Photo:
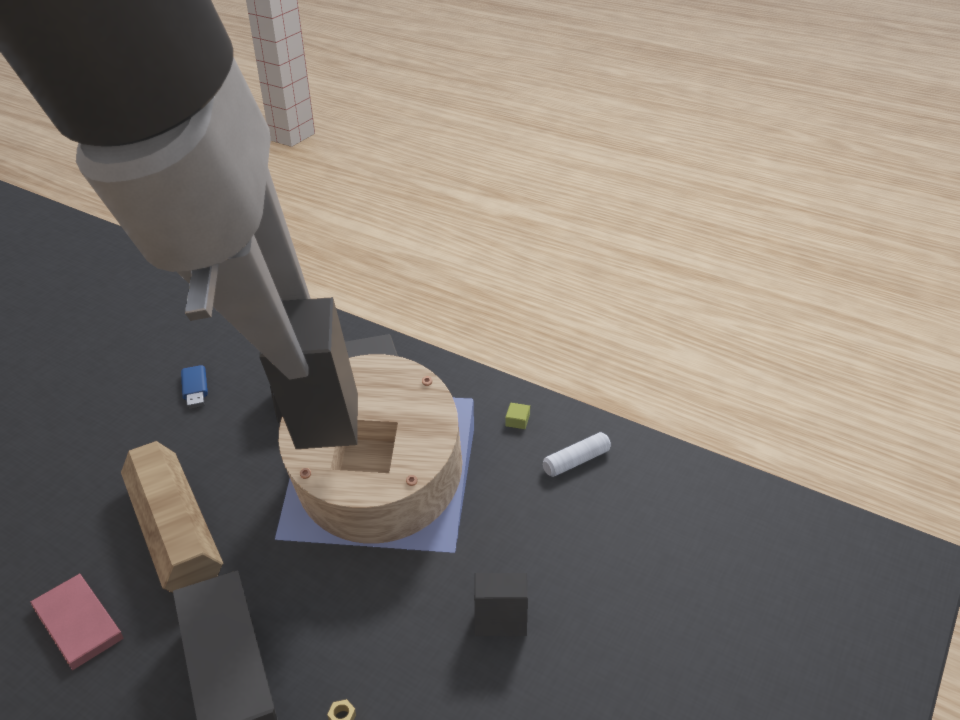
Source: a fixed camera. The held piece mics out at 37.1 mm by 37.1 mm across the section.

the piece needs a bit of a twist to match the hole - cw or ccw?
cw
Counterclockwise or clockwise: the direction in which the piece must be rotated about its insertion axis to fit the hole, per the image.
clockwise
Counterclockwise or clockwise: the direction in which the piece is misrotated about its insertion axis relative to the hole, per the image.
counterclockwise
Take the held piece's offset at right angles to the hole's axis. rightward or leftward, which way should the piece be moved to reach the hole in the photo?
rightward
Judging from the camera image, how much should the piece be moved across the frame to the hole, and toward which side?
17.6 mm toward the right
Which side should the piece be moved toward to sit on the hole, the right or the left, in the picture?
right
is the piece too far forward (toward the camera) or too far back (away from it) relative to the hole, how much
too far back, 9.4 mm
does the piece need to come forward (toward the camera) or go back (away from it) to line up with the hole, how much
forward, 9.4 mm
